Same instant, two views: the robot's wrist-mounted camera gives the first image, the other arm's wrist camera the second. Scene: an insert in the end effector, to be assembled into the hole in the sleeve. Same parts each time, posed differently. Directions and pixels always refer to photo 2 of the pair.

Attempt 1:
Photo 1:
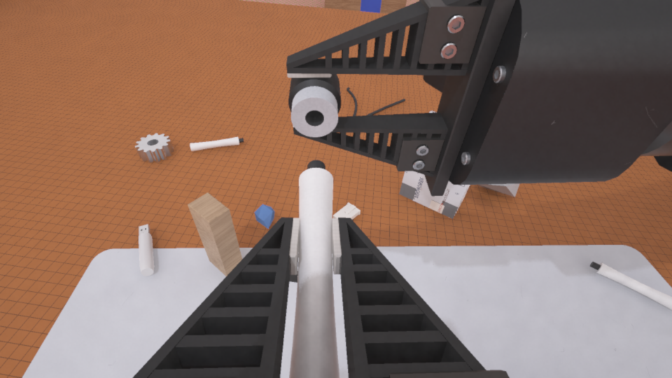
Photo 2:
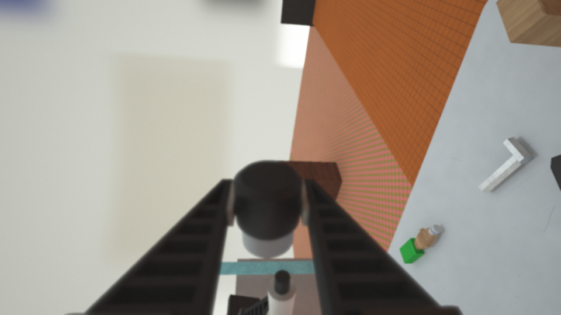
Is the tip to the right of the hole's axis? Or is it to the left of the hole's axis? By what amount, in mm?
5 mm right

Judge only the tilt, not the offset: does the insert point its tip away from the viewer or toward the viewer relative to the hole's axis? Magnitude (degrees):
0.0°

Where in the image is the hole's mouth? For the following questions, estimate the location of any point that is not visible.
(267, 237)

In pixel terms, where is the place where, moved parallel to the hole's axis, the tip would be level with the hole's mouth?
(284, 238)

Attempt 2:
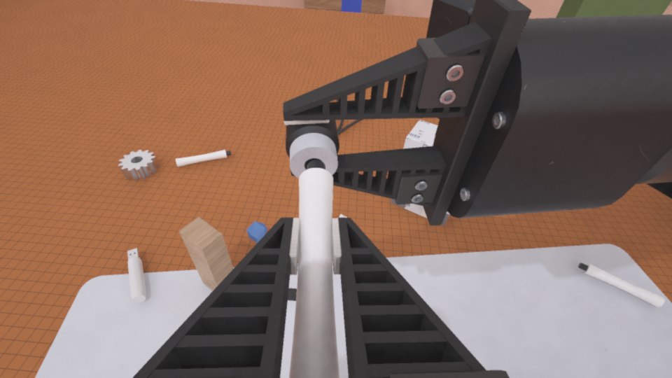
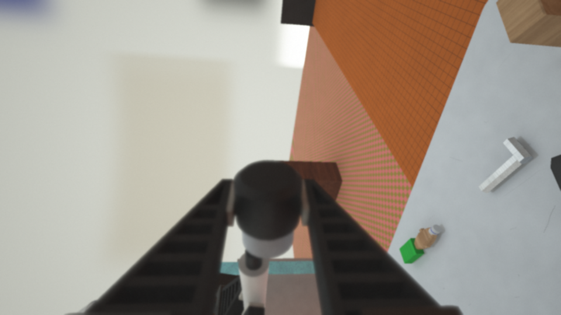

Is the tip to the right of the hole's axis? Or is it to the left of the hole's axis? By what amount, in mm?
5 mm left

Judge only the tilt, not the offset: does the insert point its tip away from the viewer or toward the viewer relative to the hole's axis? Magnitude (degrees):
3.4° toward

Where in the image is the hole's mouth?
(267, 237)

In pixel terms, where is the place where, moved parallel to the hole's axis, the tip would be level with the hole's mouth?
(253, 239)

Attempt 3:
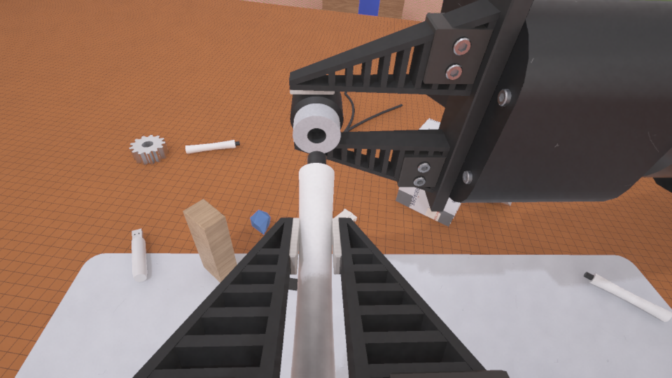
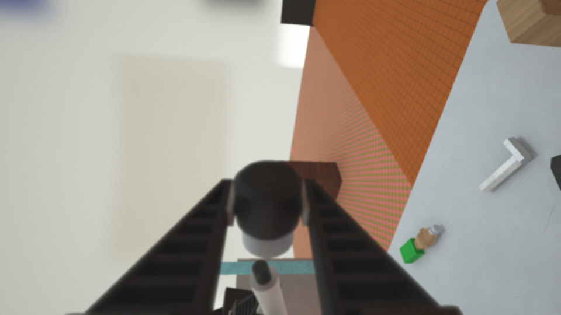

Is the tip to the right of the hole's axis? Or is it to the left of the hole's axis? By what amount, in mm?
3 mm left

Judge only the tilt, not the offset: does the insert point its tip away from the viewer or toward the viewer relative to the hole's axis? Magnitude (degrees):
0.4° toward

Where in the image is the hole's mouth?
(267, 237)

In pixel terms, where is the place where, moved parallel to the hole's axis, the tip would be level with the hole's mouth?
(259, 237)

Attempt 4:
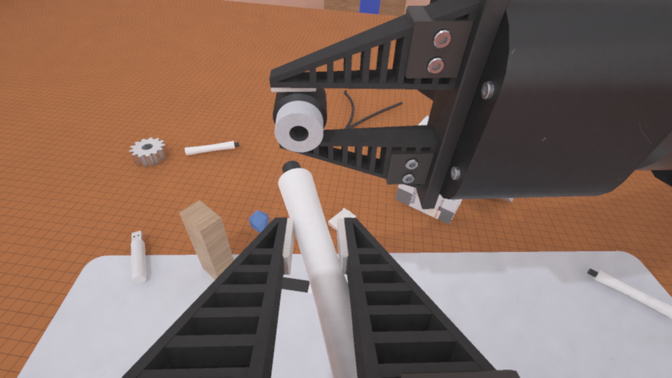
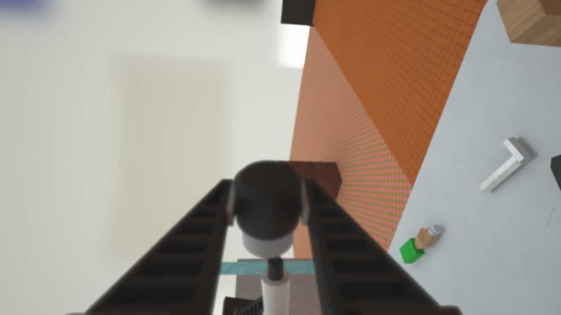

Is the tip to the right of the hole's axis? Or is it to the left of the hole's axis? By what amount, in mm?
3 mm right

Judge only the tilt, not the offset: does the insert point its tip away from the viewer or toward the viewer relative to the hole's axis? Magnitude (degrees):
15.7° away

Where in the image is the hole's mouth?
(267, 237)

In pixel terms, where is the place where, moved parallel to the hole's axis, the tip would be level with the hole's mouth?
(276, 232)

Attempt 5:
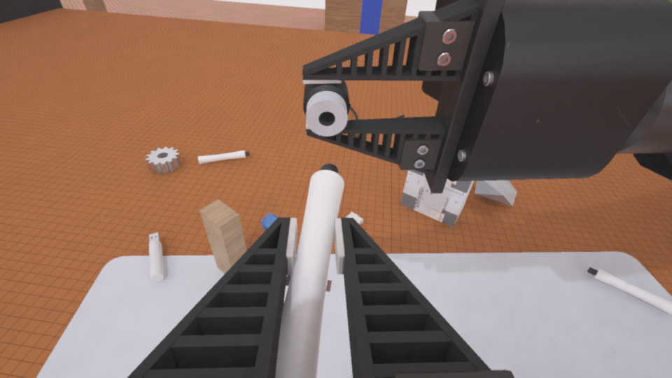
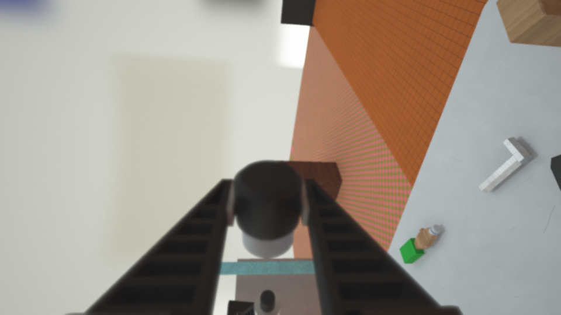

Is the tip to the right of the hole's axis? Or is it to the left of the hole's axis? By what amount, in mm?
0 mm

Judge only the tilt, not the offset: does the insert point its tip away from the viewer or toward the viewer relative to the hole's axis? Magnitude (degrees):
8.4° toward

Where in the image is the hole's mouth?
(267, 237)

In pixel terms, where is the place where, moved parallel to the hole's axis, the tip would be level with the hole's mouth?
(268, 238)

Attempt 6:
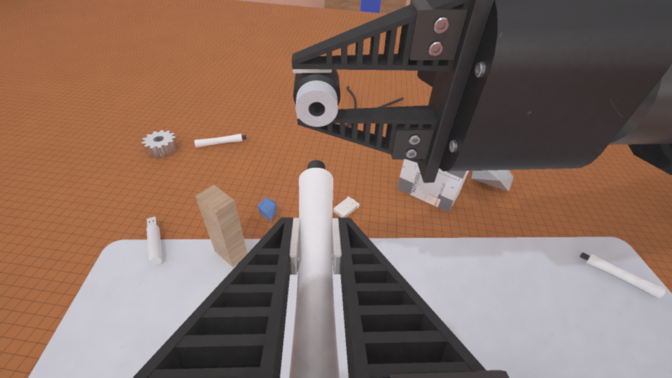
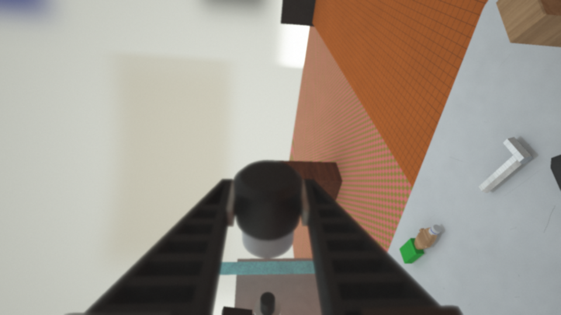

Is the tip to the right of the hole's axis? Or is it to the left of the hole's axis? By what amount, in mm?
0 mm

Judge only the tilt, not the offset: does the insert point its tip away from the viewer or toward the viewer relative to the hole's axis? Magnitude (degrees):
0.0°

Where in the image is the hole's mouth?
(267, 237)

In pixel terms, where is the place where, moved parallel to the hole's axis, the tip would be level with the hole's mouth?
(267, 237)
